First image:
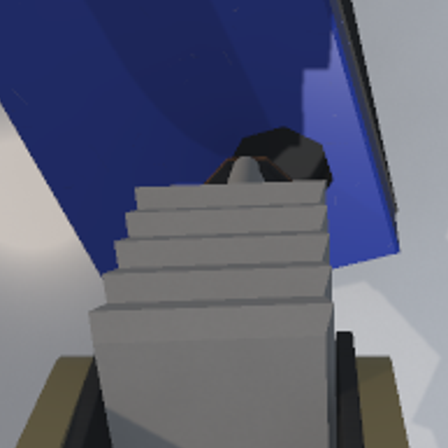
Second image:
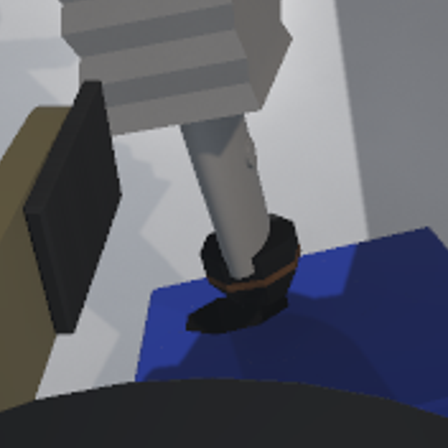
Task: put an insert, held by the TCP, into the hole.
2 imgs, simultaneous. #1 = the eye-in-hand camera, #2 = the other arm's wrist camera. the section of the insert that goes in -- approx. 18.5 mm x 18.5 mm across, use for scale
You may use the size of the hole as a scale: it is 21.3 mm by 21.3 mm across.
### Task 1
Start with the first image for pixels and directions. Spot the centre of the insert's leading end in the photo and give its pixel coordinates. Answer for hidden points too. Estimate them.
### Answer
(251, 188)
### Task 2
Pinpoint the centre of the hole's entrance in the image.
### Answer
(279, 175)
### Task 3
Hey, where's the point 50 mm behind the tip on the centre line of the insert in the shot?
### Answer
(238, 309)
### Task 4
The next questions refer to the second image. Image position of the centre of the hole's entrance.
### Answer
(237, 310)
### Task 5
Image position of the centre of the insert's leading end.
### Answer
(262, 291)
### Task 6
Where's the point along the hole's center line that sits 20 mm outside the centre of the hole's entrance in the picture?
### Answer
(217, 220)
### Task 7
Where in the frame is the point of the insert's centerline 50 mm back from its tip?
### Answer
(198, 67)
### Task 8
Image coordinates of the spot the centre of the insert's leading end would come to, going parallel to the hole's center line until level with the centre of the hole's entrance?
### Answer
(265, 305)
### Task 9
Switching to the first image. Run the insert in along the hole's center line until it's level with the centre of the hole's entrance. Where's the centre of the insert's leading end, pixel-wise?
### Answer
(251, 180)
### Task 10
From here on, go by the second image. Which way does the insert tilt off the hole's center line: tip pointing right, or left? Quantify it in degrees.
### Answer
right, 3 degrees
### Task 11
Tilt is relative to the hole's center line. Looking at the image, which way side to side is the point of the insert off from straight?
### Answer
Right
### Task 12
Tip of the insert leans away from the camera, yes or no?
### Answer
Yes
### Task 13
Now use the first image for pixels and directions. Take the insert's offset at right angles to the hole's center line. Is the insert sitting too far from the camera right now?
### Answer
Yes
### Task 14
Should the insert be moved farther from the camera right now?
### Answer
No
